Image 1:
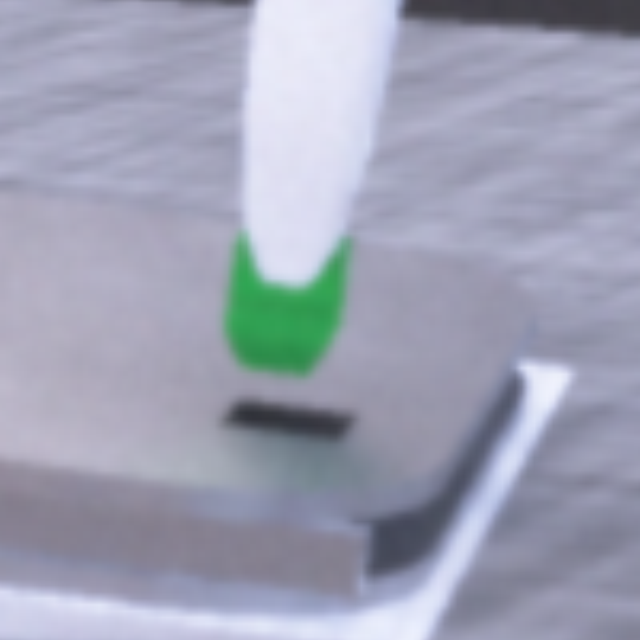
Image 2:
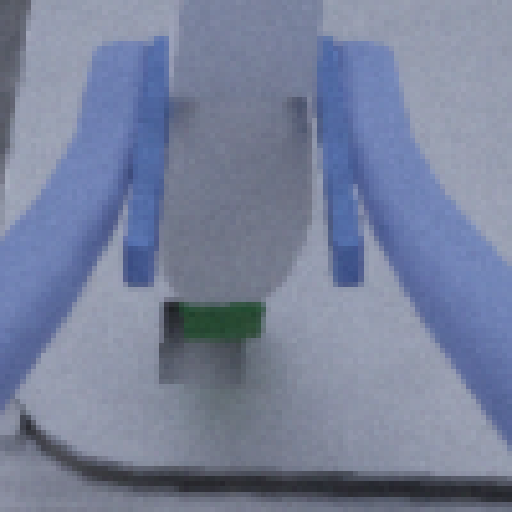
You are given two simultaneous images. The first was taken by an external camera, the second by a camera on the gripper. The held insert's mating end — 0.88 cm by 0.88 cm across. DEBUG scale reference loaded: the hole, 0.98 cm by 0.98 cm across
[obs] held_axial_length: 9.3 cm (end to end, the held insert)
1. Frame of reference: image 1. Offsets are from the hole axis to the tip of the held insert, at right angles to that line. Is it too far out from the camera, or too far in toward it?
Too far out from the camera, 2 mm.

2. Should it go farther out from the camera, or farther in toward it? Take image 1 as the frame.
Farther in toward the camera, 2 mm.

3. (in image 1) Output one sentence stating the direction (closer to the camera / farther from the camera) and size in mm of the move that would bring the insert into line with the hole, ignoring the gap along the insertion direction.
Move it 2 mm closer to the camera.

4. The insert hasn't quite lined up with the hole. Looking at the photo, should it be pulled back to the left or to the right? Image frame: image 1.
It should be pulled back to the right.

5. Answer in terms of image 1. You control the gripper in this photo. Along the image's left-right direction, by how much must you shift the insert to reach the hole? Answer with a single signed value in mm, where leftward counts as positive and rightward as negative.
-2 mm

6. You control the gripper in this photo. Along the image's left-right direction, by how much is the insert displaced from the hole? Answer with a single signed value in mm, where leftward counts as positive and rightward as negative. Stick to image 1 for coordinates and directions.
+2 mm
